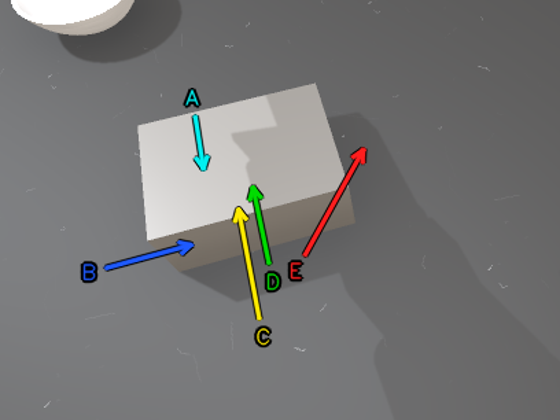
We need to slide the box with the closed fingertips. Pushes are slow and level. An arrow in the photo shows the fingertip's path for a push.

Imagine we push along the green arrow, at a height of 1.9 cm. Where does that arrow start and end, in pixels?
From (268, 263) to (253, 187)

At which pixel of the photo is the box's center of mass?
(248, 175)

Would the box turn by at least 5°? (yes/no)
no
